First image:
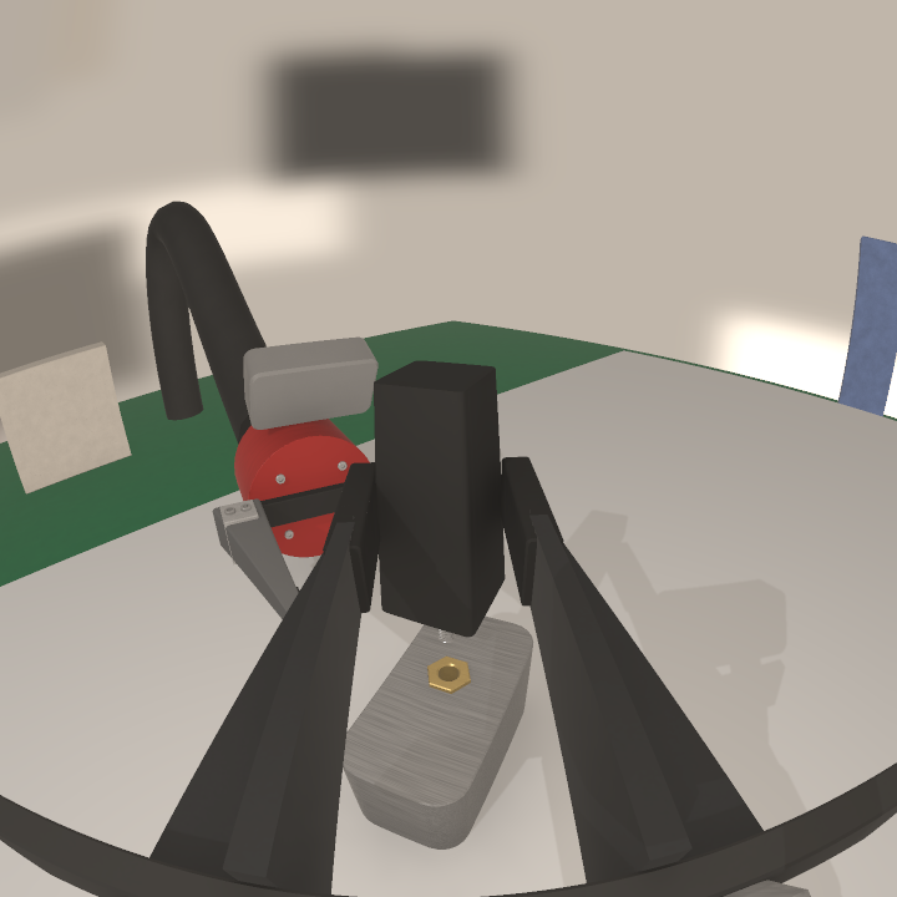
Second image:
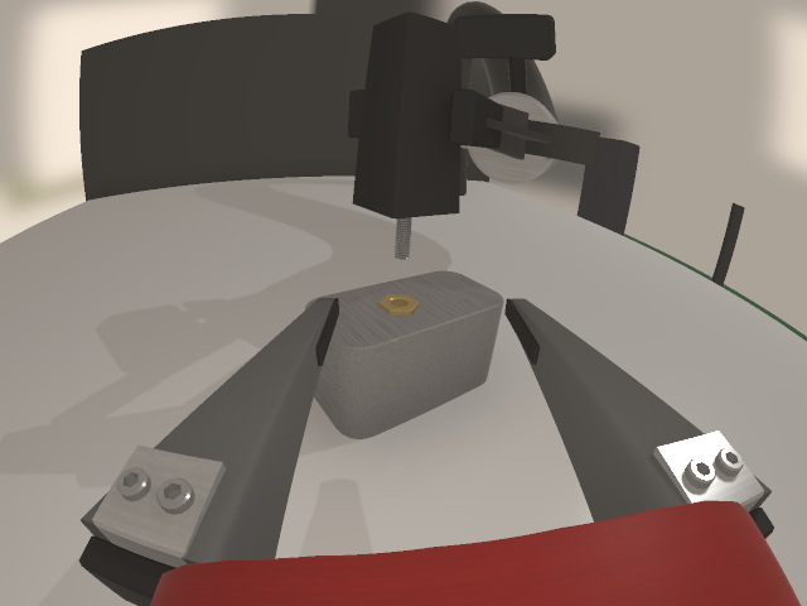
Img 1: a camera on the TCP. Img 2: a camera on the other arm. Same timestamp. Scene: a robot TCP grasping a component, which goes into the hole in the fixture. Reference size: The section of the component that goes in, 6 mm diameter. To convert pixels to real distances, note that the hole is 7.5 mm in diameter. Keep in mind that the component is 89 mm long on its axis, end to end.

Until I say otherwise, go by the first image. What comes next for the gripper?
It's lined up and straight, so push it straight in.

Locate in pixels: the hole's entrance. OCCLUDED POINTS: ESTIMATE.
x=448, y=672

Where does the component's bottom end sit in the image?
x=447, y=637

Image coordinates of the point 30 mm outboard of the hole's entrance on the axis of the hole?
x=446, y=614

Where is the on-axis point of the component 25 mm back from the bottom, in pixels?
x=444, y=581

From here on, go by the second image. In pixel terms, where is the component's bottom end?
x=401, y=257

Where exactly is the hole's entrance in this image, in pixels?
x=399, y=301

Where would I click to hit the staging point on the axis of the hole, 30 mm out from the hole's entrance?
x=403, y=230

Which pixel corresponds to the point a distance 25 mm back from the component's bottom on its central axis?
x=405, y=194

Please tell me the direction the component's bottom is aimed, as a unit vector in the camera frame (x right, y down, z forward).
[-0.06, 0.89, 0.44]

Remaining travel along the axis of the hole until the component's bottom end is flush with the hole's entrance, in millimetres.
19.2 mm

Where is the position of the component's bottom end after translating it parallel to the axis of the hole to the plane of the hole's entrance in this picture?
x=399, y=301

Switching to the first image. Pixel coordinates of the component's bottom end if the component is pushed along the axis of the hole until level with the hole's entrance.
x=448, y=672

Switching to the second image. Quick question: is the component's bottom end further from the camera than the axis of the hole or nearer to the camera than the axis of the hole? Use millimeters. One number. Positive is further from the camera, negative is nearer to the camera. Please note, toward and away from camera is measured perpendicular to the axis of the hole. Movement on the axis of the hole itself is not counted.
0.0
